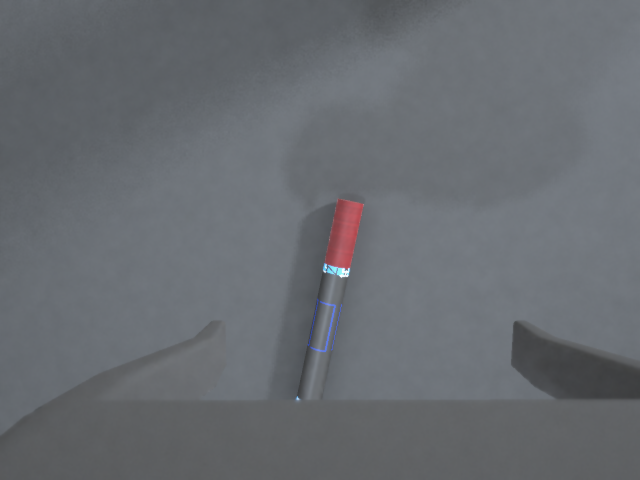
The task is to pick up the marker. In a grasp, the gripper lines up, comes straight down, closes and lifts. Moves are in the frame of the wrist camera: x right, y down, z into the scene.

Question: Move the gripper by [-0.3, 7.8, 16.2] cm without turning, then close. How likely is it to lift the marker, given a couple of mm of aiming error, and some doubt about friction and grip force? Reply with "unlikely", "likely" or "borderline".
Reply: likely

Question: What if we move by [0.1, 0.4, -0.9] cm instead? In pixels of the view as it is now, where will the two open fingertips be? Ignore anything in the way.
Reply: [223, 364] and [528, 364]

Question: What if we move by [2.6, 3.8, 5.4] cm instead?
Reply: [313, 406] and [523, 406]
